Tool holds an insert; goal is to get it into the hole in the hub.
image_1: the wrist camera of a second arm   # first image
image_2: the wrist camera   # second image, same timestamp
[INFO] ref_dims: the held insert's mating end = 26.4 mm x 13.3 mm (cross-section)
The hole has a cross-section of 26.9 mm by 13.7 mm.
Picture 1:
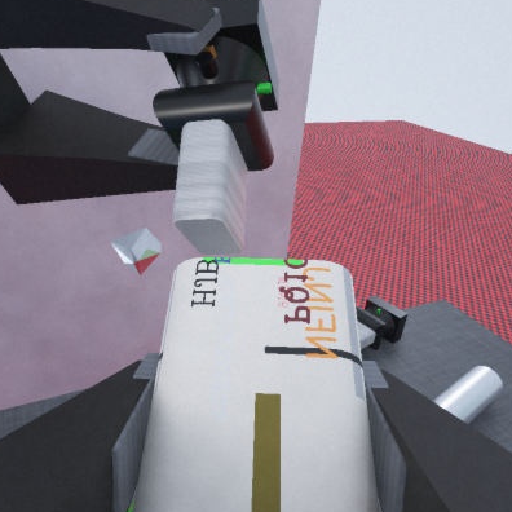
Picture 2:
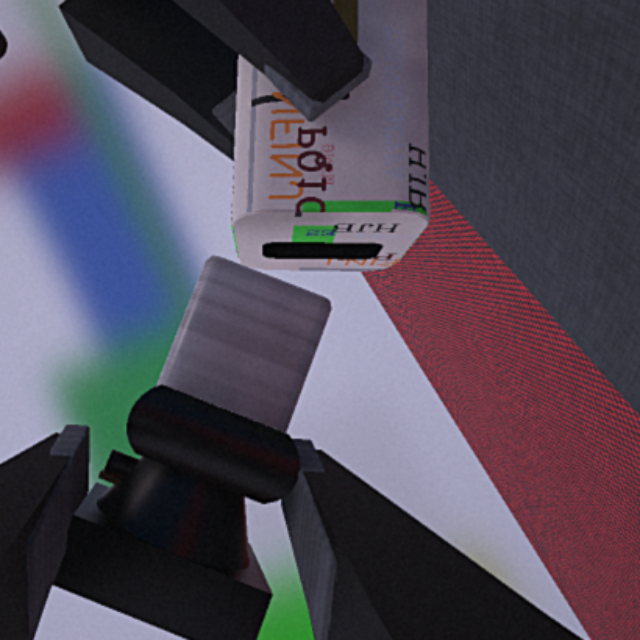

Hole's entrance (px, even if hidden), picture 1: [275, 302]
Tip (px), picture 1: [210, 238]
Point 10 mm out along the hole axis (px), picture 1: [275, 272]
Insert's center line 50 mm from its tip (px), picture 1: [222, 84]
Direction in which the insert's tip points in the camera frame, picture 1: [-0.05, 0.94, -0.33]
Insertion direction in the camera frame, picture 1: [-0.05, 0.79, -0.61]
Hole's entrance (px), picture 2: [320, 251]
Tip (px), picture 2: [267, 282]
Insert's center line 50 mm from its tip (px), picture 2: [177, 518]
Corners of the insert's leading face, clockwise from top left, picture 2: [211, 253], [334, 300], [317, 308], [207, 265]
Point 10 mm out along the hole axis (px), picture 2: [319, 292]
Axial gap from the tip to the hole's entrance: 12.0 mm
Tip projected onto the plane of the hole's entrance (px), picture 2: [269, 225]
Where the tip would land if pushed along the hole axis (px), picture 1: [205, 275]
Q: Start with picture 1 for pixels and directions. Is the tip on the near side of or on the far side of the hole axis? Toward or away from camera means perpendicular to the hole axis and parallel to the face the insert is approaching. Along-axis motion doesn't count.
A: Near side
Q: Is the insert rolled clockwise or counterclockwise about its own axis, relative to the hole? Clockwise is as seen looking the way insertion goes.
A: Clockwise
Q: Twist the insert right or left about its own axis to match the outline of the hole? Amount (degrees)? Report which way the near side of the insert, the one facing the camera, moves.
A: Right, 10.6 degrees
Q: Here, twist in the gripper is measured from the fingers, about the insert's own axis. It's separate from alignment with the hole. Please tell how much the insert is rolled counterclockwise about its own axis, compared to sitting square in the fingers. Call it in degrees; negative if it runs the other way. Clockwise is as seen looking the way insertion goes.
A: -2.0
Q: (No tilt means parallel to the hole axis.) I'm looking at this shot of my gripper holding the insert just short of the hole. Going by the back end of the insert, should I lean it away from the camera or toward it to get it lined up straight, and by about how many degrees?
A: Away from the camera, 18.4°
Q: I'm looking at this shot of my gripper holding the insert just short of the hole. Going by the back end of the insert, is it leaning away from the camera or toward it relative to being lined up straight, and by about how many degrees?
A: Toward the camera, 18.4°
